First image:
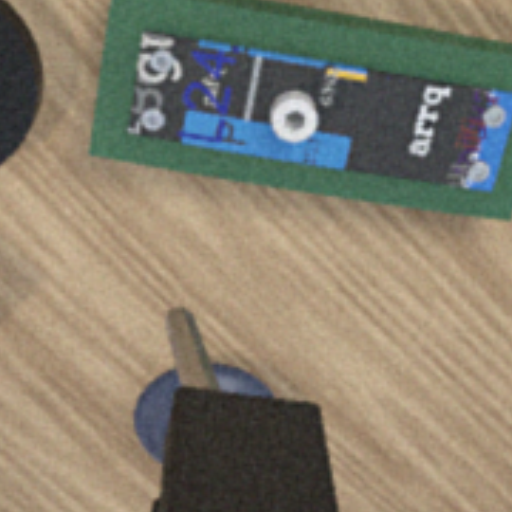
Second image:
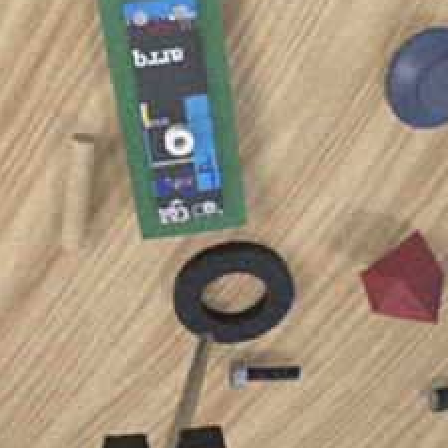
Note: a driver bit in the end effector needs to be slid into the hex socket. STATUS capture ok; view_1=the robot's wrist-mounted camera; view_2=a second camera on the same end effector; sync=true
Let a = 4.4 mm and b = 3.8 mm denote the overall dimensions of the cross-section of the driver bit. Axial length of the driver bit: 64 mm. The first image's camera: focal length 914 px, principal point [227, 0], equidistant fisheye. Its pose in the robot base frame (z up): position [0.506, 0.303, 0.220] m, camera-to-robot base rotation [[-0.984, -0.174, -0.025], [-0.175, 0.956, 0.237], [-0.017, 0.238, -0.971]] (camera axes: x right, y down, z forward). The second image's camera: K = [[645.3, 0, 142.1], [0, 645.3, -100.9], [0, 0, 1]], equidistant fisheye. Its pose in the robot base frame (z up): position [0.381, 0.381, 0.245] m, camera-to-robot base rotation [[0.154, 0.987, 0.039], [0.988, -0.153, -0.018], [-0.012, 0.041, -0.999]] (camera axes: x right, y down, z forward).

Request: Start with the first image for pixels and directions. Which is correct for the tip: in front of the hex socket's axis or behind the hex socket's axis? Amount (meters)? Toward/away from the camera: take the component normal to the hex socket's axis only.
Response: in front, 0.0036 m
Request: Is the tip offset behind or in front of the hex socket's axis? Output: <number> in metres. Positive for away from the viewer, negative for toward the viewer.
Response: -0.0036
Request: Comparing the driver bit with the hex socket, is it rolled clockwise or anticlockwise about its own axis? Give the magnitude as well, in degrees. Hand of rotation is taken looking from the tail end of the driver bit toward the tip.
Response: Hard to tell from this view: somewhere between 8° clockwise and 30° anticlockwise. A closer look or another angle would help.
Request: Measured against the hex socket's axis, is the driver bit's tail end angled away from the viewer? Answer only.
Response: no
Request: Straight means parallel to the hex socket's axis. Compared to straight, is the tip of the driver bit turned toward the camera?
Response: No
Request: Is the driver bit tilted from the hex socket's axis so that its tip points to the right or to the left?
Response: left
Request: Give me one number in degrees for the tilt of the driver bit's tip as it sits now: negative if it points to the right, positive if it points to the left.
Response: +11°
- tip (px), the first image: [178, 318]
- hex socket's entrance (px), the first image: [294, 121]
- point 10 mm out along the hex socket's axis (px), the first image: [297, 138]
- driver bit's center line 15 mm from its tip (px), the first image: [193, 365]
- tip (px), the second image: [205, 338]
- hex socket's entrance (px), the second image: [179, 142]
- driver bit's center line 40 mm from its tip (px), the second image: [178, 432]
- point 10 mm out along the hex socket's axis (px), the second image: [180, 153]
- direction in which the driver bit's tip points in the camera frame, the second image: [0.23, 0.09, 0.97]
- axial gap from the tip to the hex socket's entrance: 0.0862 m
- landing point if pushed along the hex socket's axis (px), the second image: [188, 191]
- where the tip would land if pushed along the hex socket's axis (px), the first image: [203, 108]
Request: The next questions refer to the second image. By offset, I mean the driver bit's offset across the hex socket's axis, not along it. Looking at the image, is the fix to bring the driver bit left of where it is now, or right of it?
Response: The fix is to bring it left.
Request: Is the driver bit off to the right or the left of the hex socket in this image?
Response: The right
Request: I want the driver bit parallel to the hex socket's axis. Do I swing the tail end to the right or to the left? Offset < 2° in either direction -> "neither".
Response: right
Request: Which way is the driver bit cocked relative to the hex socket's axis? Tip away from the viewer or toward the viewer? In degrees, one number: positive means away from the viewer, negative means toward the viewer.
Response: +9
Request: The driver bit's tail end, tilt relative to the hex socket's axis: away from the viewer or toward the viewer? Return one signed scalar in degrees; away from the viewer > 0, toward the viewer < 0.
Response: -9
